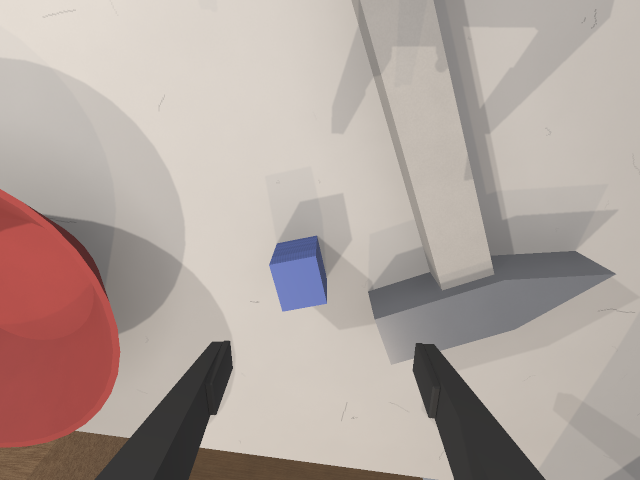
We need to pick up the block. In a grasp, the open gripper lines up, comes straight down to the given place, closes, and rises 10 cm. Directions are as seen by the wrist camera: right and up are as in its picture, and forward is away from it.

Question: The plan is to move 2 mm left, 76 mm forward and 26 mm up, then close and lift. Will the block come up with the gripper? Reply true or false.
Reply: true

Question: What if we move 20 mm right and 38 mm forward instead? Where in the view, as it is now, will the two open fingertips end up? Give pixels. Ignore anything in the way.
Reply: [296, 327] and [435, 328]

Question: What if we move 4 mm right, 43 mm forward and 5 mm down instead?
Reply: [262, 335] and [397, 336]

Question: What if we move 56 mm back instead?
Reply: [157, 450] and [493, 455]

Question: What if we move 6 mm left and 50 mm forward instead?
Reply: [245, 321] and [374, 322]
